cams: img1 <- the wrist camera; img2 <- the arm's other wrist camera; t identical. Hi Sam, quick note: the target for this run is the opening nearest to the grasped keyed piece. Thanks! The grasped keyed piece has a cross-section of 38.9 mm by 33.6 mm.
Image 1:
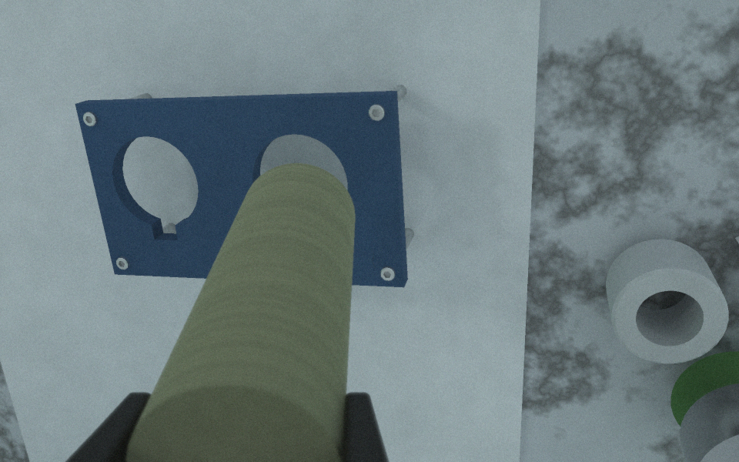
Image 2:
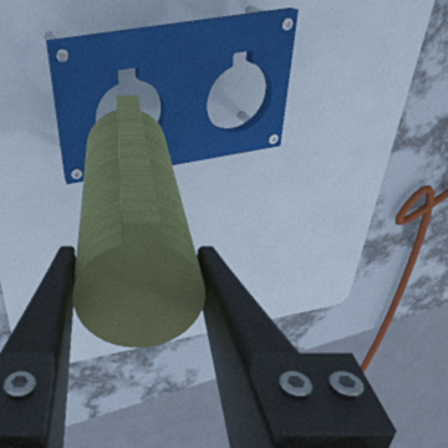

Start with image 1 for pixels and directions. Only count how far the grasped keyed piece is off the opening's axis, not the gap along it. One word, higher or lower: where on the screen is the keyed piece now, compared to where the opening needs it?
higher
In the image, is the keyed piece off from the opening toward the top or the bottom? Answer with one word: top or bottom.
top
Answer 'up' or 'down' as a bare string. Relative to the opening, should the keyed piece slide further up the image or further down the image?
down
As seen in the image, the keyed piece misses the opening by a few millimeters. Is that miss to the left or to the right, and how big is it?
To the right, 11.5 mm
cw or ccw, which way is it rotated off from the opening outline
cw
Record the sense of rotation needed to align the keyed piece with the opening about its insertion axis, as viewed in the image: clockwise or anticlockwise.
anticlockwise
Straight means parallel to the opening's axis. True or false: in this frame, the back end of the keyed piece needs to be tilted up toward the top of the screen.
True
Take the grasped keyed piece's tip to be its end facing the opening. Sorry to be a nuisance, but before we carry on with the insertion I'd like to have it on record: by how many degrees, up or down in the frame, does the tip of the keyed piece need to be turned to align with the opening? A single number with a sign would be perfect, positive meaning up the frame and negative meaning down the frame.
-2°
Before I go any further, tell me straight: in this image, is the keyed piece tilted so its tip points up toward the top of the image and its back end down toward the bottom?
Yes
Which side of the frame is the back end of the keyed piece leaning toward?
Right
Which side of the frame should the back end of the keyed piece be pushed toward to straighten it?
Left
